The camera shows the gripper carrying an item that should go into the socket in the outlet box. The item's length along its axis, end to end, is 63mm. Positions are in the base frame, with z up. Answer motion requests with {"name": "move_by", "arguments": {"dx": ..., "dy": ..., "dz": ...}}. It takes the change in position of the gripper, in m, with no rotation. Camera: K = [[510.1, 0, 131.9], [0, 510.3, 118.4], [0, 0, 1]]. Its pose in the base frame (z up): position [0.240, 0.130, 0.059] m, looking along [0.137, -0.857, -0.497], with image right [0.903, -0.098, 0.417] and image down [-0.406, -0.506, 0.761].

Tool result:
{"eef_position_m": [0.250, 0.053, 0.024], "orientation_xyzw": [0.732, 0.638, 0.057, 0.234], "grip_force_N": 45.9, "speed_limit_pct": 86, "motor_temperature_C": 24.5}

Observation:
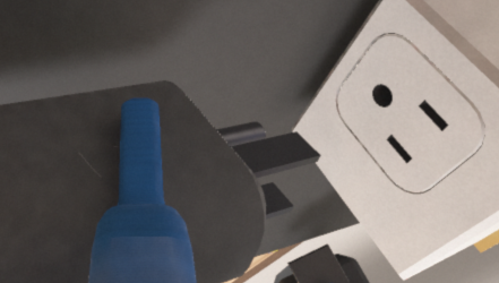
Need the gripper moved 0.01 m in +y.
{"name": "move_by", "arguments": {"dx": 0.000, "dy": 0.010, "dz": 0.000}}
